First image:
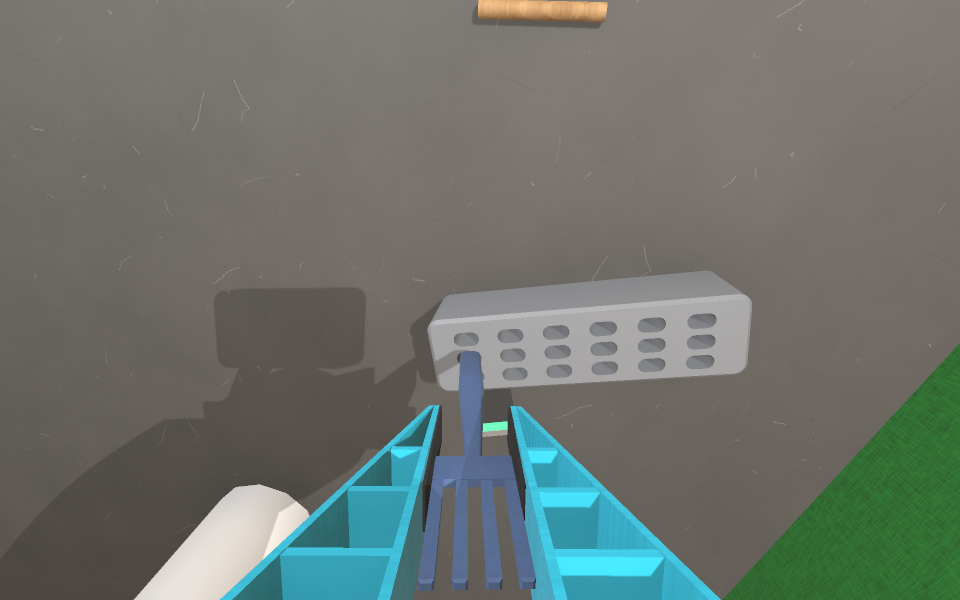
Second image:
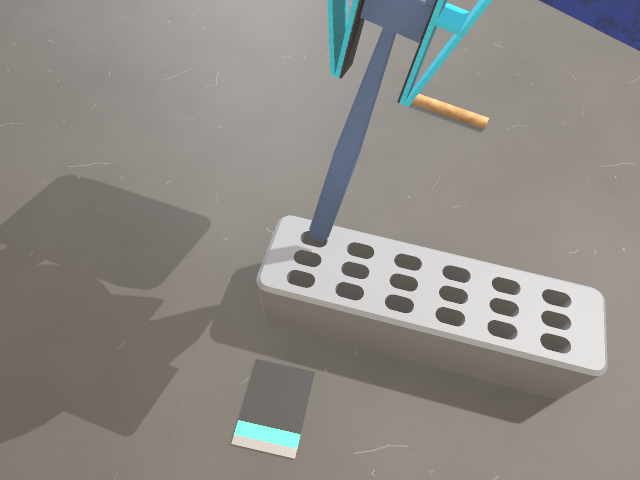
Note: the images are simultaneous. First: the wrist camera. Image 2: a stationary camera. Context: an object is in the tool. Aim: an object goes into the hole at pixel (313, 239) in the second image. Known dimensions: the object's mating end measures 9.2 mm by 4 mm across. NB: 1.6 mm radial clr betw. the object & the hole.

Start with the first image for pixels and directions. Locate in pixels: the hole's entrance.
(466, 339)
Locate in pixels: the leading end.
(470, 353)
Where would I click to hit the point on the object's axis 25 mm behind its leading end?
(470, 369)
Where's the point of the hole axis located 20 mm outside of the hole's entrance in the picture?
(460, 359)
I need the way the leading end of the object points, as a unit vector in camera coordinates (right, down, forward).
[-0.03, -0.14, 0.99]
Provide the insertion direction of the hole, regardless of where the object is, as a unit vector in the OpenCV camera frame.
[0.11, -0.34, 0.93]
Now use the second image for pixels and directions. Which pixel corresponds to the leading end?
(317, 238)
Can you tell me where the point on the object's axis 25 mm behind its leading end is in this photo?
(330, 198)
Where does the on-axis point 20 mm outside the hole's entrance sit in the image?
(314, 214)
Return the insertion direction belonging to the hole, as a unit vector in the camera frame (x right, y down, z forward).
[-0.03, 0.52, 0.86]
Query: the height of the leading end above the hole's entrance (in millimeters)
7.8
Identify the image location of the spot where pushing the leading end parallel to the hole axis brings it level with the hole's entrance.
(316, 247)
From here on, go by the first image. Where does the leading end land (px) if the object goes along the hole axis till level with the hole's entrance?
(472, 346)
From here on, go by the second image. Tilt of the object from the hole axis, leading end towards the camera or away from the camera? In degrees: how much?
8 degrees towards
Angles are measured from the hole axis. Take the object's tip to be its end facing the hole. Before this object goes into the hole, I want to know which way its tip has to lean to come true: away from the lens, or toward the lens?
Away from the lens
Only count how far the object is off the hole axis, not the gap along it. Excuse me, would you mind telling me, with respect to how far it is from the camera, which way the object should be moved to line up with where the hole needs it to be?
Farther from the camera
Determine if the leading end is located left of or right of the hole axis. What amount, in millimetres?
1.4 mm right
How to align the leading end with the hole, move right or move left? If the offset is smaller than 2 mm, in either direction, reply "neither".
neither
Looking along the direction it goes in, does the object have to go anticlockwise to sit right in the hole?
Yes
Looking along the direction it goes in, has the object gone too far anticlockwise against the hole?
No
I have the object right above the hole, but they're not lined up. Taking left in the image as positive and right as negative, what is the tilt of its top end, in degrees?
-12°
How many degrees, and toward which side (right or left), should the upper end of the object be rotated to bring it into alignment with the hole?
12° to the left
